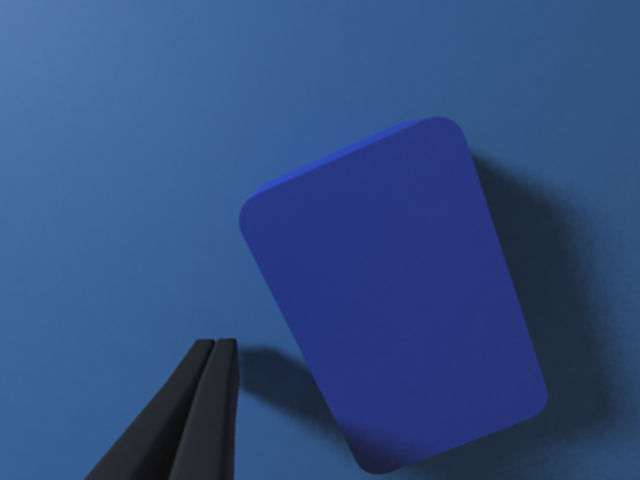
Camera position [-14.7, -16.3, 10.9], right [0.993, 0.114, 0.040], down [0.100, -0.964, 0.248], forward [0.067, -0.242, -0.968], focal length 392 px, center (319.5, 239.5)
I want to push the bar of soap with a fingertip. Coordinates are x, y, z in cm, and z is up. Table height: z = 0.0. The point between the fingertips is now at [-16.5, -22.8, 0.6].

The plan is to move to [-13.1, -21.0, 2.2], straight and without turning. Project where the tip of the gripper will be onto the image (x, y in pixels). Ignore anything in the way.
[347, 345]

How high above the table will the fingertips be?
2.2 cm

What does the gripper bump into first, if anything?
The bar of soap
